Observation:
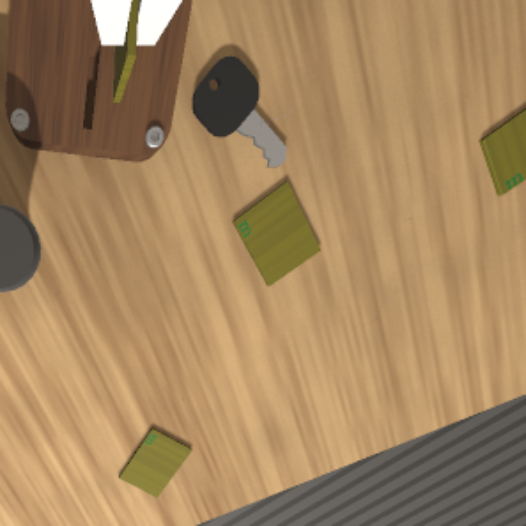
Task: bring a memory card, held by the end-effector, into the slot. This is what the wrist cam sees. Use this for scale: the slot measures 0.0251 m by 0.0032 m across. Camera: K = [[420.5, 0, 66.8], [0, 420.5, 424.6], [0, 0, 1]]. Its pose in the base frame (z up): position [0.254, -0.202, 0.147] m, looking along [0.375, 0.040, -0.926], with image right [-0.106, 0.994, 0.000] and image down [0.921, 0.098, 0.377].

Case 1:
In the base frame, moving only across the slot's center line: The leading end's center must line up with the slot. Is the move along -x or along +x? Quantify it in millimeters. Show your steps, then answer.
Move right ≈ -6.1 mm, along [0.11, 0.99, 0.00]
Move to the far side ≈ -1.1 mm, along [-0.99, 0.11, 0.00]
x: -6.1 × 0.11 + -1.1 × -0.99 = 0.4 mm
Final answer: +x, 0.4 mm
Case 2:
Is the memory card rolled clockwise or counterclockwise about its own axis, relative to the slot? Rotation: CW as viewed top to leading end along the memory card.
Counterclockwise
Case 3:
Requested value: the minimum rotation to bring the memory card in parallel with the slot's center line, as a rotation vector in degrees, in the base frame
[0, 0, 0]
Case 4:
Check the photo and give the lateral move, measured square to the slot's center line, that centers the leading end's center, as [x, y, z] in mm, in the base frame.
[0.5, -6.2, 0.0]
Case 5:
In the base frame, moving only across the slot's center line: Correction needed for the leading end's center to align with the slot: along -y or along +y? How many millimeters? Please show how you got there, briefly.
Move right ≈ -6.1 mm, along [0.11, 0.99, 0.00]
Move to the far side ≈ -1.1 mm, along [-0.99, 0.11, 0.00]
y: -6.1 × 0.99 + -1.1 × 0.11 = -6.2 mm
Final answer: -y, 6.2 mm
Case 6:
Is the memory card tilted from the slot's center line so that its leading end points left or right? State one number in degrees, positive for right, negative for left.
0
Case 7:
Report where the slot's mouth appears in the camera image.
[91, 86]
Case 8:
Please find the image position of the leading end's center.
[118, 52]
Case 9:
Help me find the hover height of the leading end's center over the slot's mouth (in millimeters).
26.6 mm
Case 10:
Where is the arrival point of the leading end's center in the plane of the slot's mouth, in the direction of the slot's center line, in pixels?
[109, 86]
